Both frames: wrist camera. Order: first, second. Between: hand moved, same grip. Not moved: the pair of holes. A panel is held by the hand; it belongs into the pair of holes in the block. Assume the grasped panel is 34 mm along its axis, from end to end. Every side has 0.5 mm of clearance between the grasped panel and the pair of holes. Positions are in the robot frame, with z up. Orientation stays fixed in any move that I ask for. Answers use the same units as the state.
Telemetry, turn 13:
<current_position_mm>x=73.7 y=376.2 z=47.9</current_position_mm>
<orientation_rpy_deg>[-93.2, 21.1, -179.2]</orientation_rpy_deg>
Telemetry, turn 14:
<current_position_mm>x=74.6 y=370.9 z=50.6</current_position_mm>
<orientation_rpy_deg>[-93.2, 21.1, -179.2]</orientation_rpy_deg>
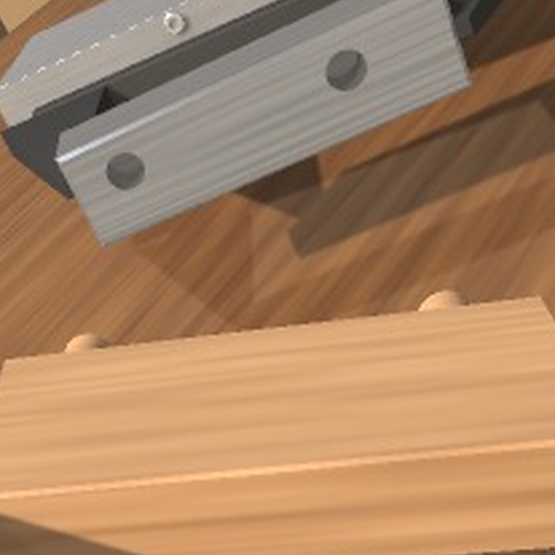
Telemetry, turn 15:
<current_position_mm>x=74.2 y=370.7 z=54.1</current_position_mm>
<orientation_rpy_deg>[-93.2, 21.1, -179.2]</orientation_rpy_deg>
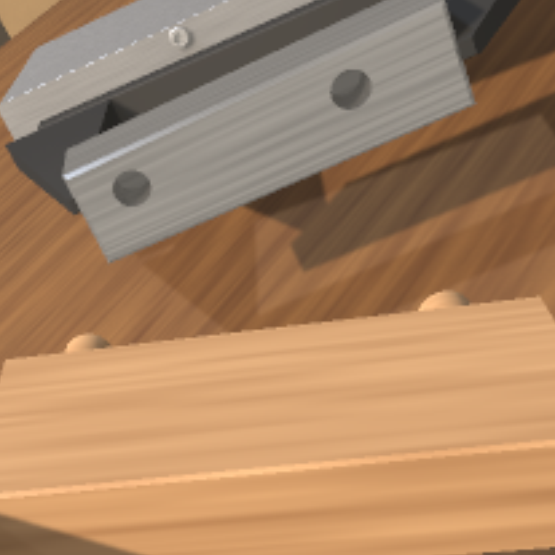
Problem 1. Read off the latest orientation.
[-93.2, 21.1, -179.2]
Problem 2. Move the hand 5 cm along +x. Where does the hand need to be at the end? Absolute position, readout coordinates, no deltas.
x=124.2 y=370.7 z=54.1
